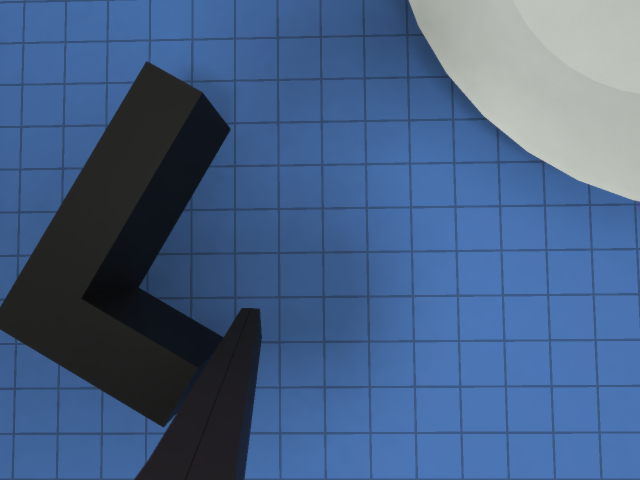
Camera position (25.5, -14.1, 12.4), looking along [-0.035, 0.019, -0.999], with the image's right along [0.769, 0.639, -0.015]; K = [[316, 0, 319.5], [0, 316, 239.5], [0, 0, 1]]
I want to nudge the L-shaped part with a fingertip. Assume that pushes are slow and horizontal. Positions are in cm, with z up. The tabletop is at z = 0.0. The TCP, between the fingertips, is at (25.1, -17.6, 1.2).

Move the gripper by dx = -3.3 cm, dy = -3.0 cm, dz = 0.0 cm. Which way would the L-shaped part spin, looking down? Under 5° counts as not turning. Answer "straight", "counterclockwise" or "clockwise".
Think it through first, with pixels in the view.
The push goes from (253, 320) to (127, 326).
In the view, it goes mostly left.
The center of mass is at (134, 253). Projected to the push's height, it's at (139, 253).
The push's line passes below the center of mass.
Pushing left, below the center of mass, turns it clockwise.
Answer: clockwise
